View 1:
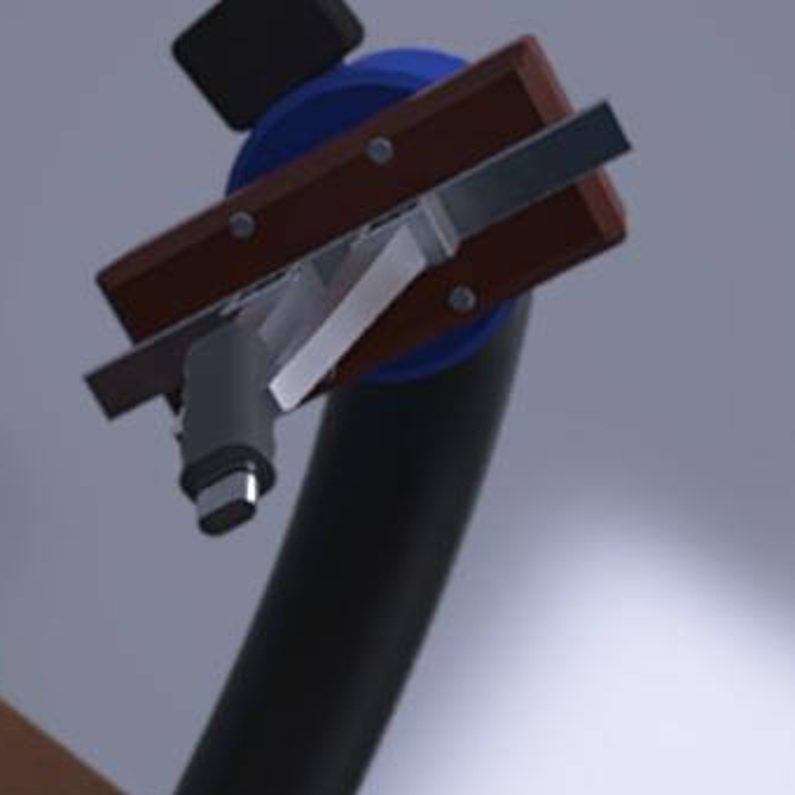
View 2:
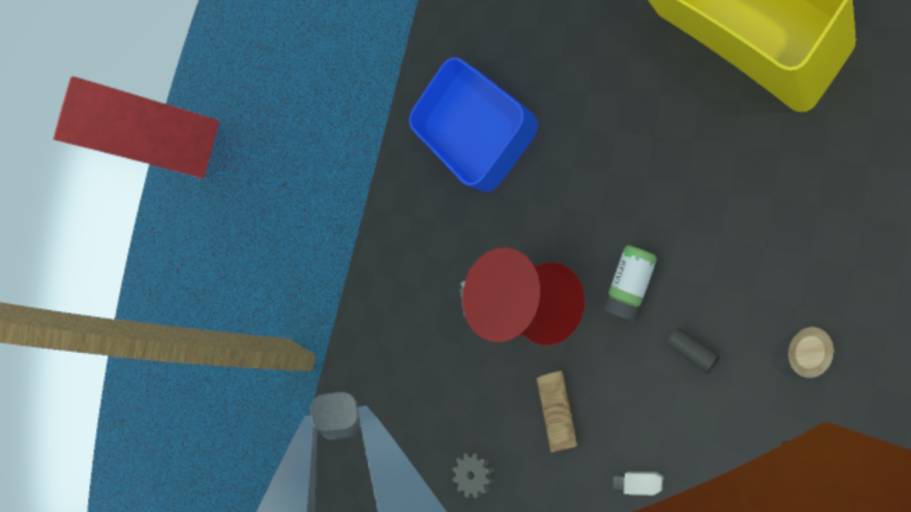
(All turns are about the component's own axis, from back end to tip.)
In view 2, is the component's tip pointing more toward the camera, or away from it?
Away

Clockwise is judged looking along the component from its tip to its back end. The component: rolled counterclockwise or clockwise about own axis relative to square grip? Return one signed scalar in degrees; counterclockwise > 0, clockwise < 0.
+3

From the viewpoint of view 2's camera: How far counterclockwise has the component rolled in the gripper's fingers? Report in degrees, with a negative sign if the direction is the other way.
-3
